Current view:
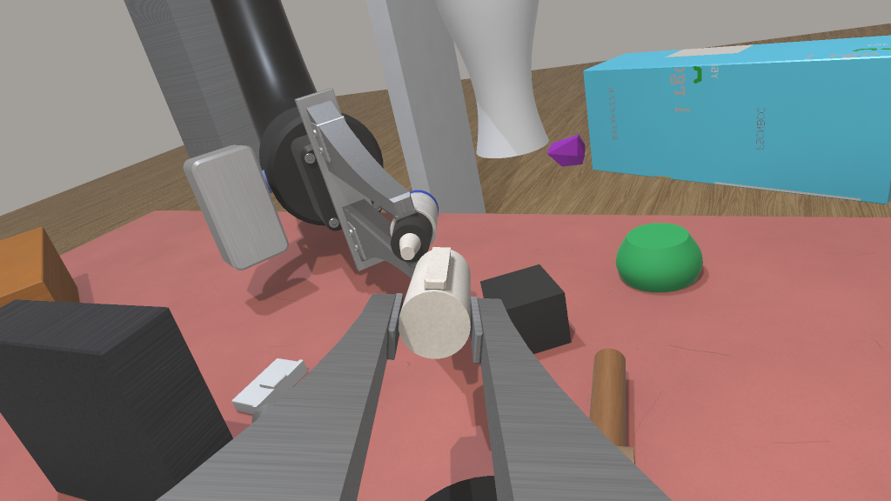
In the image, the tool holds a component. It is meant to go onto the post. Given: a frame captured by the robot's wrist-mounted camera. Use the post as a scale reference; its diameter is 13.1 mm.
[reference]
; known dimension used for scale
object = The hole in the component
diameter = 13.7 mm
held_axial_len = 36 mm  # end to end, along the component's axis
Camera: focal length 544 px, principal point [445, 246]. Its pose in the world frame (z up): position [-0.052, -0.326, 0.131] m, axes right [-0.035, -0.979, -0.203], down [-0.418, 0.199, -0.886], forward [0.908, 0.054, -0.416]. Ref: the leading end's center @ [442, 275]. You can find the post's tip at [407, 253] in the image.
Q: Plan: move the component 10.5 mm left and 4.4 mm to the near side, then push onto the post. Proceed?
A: Not yet. Swing the component's rear end 2.6° right, pivoting on its leading end. Then make that move, and guide it straight on.

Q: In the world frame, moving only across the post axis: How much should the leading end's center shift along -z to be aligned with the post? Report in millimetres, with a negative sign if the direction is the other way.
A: -7.5

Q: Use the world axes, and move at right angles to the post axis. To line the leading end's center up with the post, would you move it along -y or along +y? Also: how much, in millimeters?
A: 8.5 mm +y

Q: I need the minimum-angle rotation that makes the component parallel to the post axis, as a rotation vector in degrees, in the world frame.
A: [0, -1, 2]

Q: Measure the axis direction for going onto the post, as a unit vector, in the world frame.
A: [0.98, 0.00, -0.17]

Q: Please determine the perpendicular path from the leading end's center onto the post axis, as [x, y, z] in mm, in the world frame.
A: [1.3, 8.5, 7.5]
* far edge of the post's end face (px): [406, 260]
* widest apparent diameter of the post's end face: 14 px
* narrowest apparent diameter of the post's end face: 13 px
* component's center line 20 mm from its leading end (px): [438, 299]
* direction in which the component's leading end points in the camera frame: [0.05, -0.26, 0.97]
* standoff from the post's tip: 1.9 mm
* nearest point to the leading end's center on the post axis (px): [407, 255]
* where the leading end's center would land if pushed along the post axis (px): [442, 273]
